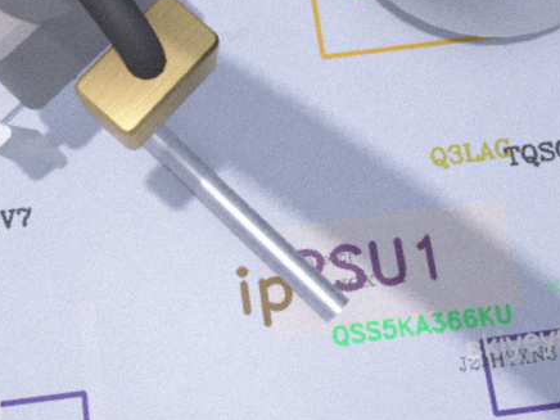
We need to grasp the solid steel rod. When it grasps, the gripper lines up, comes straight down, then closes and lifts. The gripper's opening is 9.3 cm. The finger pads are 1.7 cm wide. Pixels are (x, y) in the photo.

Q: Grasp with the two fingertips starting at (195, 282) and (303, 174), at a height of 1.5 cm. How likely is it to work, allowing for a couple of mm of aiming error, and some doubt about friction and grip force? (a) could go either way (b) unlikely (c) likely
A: a
